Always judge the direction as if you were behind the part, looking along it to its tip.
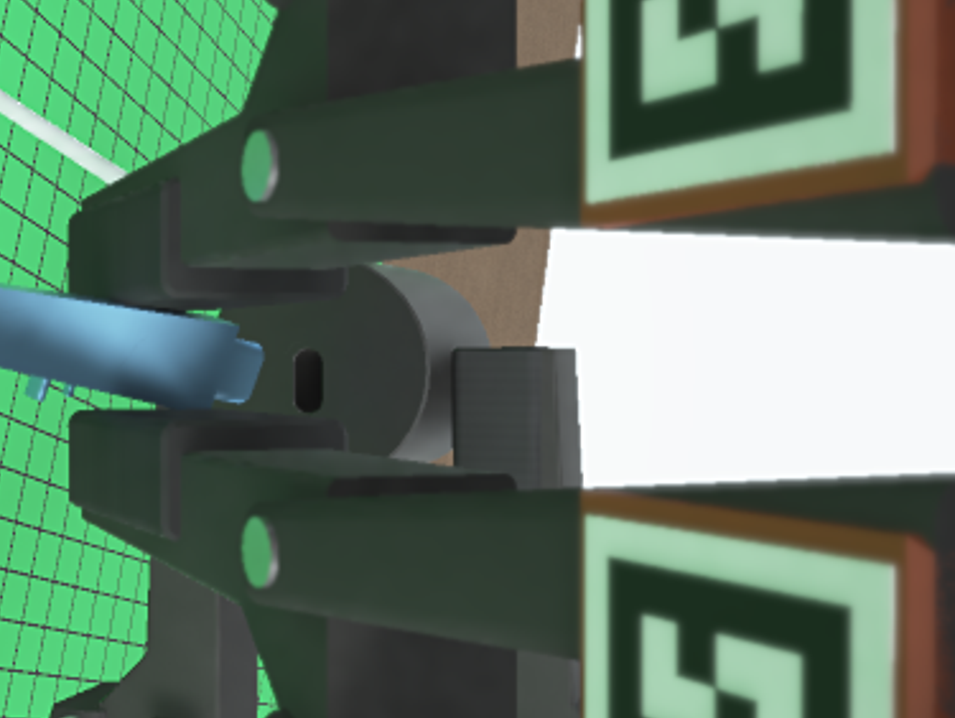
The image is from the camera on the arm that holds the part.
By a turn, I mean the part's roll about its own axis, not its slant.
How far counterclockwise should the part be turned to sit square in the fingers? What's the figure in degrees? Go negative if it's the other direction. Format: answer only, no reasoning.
+19
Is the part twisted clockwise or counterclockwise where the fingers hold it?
Clockwise
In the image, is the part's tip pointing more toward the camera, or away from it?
Away
